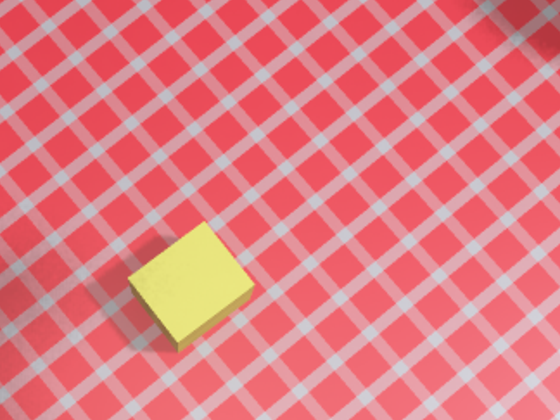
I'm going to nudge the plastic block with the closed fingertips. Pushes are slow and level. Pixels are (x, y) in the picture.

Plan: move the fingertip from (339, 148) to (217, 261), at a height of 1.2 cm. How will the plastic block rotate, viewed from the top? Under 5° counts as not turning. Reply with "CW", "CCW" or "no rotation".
no rotation
